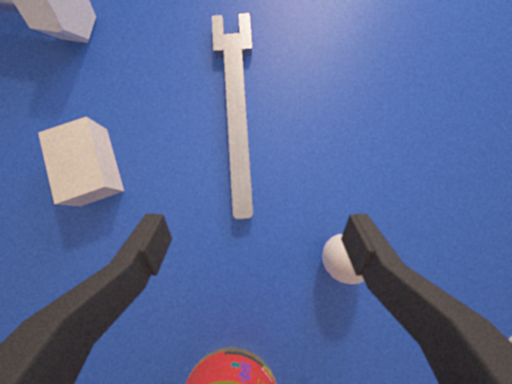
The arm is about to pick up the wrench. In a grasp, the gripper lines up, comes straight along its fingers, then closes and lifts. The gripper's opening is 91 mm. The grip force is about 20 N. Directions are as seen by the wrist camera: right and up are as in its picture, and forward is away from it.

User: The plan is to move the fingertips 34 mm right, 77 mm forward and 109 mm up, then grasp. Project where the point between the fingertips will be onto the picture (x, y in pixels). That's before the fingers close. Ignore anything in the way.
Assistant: (294, 90)

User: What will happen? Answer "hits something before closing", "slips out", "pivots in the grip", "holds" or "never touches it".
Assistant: hits something before closing
